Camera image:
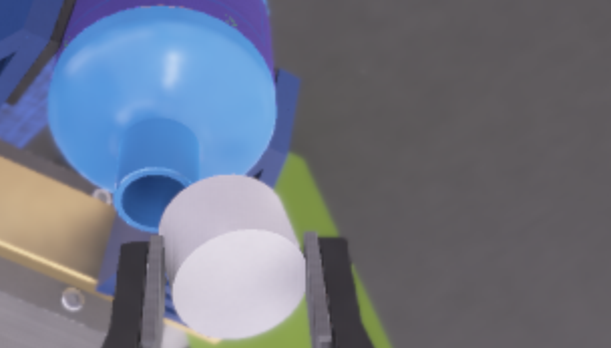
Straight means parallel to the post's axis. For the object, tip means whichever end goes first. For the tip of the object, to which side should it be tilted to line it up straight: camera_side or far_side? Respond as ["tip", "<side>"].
["tip", "camera_side"]
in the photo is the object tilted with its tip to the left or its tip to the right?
left
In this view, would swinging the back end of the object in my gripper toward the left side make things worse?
No
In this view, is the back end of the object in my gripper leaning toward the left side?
No
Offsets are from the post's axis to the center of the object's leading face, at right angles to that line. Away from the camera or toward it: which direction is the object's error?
Away from the camera.
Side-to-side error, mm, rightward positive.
9.1 mm
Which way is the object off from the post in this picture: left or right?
right
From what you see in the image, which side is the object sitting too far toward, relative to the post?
The right
